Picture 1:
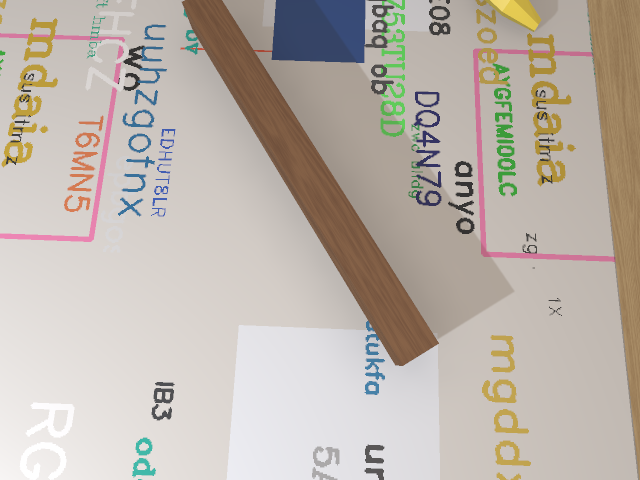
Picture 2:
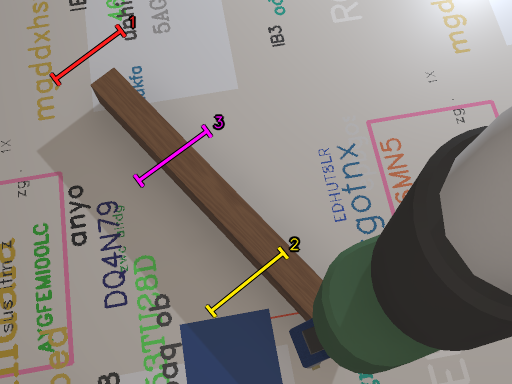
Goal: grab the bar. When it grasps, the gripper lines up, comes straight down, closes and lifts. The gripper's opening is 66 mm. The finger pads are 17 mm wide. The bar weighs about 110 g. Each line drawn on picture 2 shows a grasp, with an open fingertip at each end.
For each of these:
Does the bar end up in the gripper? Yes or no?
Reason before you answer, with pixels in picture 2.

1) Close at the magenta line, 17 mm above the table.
Open fingertips: [138, 180] and [206, 131]
Way in: clear.
The fingers overlap it by 11 mm from their tips.
Width at the pads: 24 mm
Once gripped, the pads press on it head-on.
Weight: about 110 g
Center of mass: [216, 199], 49 mm horizontally from the middle of where it's gripped
The pads can hold that.
Answer: Yes
